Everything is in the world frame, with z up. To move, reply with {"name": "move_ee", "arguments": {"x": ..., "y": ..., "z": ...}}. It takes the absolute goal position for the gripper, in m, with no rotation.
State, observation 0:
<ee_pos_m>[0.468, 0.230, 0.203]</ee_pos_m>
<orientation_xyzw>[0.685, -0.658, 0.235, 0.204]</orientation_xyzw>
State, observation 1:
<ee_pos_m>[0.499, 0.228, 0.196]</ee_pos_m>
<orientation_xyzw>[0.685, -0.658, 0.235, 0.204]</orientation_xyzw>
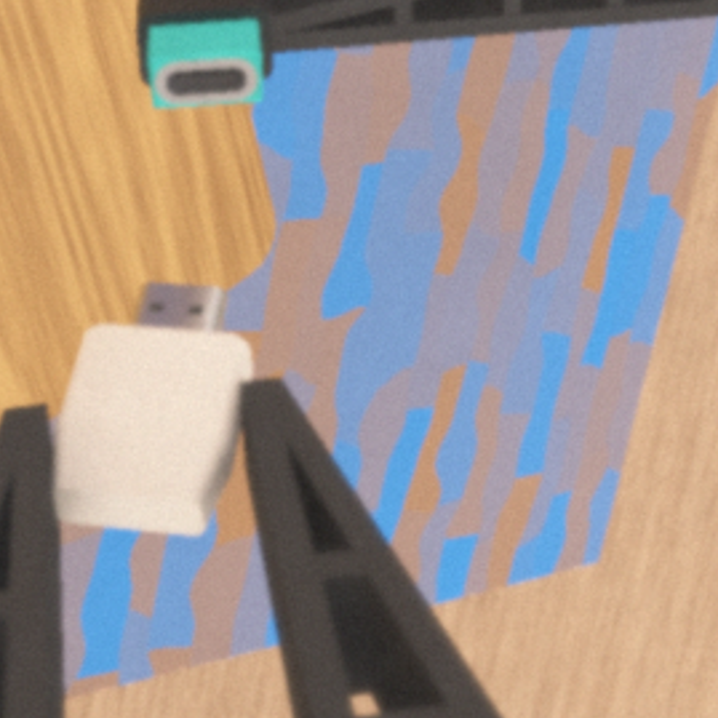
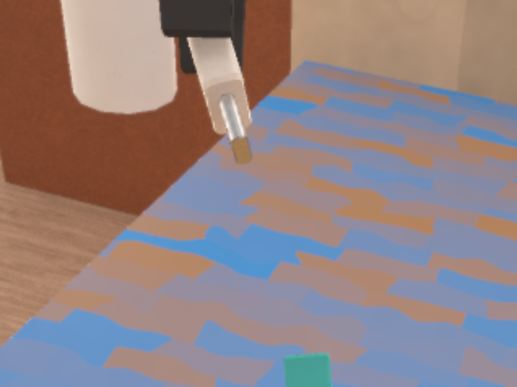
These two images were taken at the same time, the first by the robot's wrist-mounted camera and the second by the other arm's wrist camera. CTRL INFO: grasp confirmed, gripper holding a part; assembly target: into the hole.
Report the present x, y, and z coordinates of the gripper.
[0.499, 0.228, 0.196]

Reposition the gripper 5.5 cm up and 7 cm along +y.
{"name": "move_ee", "arguments": {"x": 0.499, "y": 0.298, "z": 0.251}}

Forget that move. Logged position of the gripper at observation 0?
[0.468, 0.230, 0.203]
